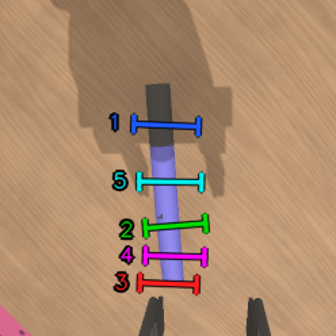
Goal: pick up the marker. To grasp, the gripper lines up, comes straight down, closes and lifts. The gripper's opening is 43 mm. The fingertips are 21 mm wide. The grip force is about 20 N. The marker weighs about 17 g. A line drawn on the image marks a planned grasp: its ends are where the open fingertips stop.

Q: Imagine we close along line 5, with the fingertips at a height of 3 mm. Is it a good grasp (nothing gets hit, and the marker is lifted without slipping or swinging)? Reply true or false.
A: true
